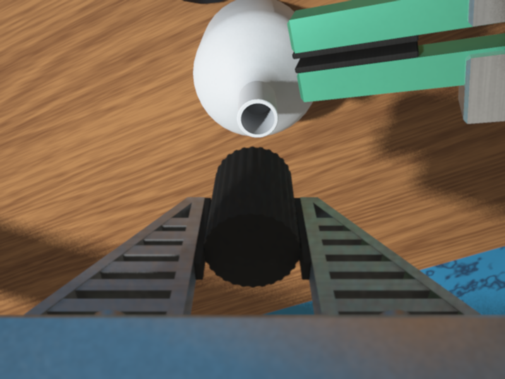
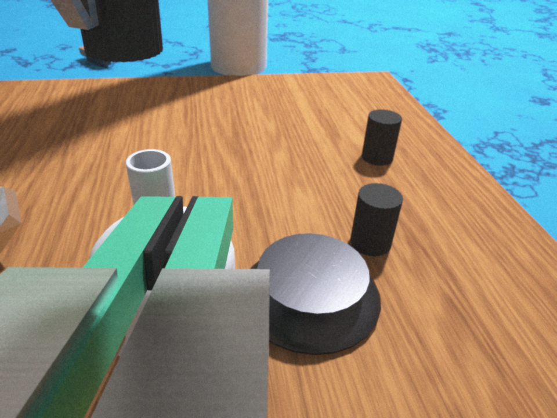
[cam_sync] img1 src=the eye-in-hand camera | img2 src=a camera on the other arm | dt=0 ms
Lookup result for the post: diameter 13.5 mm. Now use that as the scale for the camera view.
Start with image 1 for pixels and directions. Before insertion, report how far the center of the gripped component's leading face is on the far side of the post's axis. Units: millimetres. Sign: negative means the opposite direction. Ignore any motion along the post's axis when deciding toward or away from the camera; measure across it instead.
3

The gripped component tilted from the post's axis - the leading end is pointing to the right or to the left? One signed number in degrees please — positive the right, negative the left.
1

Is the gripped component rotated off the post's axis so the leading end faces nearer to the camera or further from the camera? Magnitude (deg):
further, 1 degree
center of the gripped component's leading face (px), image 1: [253, 180]
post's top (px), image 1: [257, 119]
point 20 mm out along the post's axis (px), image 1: [258, 148]
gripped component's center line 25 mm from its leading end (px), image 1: [252, 241]
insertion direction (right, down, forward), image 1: [0.00, -0.55, 0.83]
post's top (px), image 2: [148, 159]
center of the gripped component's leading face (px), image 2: [124, 49]
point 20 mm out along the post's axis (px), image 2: [138, 98]
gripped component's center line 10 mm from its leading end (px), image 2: [119, 10]
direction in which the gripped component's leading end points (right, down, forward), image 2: [-0.06, 0.80, 0.59]
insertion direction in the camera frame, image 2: [-0.04, 0.80, 0.60]
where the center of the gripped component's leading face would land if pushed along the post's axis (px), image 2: [142, 156]
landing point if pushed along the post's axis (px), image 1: [253, 126]
